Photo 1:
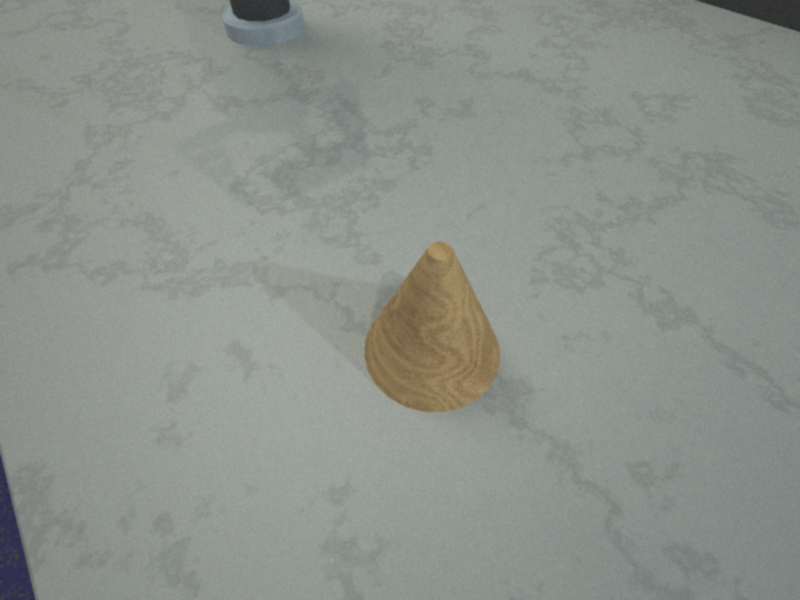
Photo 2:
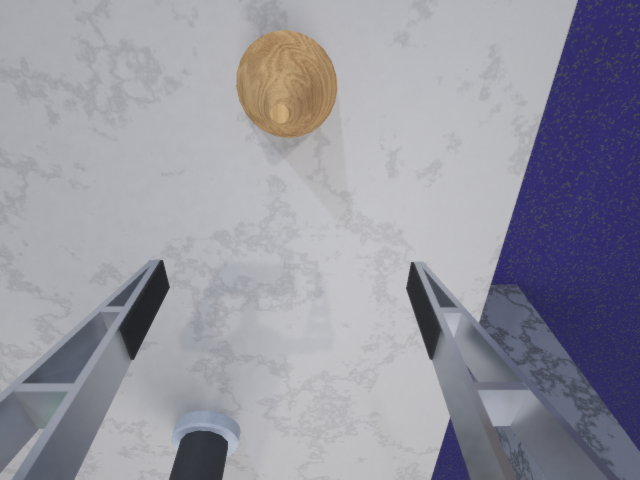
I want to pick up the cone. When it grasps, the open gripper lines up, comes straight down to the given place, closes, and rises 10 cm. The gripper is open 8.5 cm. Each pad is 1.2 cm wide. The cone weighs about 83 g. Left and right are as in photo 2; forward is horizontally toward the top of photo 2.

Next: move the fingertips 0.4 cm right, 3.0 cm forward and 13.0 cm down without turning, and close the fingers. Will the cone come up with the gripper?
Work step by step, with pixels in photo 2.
Open fingertips: (234, 101) and (374, 104)
Their height above the table: 6.5 cm
Way in: clear.
The fingers overlap it by 1.4 cm from their tips.
Width at the pads: 2.2 cm
Once gripped, the pads press on it about 25° from head-on.
Weight: about 83 g
Center of mass: (285, 94), 0.3 cm horizontally from the middle of where it's gripped
The pads can hold that.
Answer: Yes.

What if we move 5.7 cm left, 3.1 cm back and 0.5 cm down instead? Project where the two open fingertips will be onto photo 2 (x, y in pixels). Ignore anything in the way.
(45, 329) and (257, 329)

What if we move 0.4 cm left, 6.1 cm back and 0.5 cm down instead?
(191, 375) and (380, 375)
